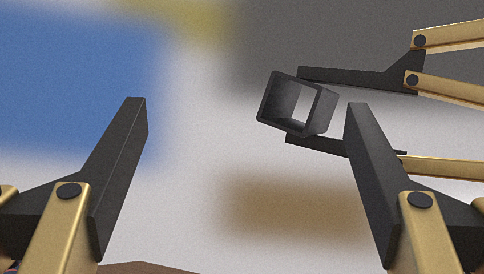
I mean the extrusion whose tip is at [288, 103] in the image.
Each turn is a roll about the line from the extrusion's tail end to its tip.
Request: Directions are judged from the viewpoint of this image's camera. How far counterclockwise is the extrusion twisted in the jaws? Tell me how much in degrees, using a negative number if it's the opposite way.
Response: -10
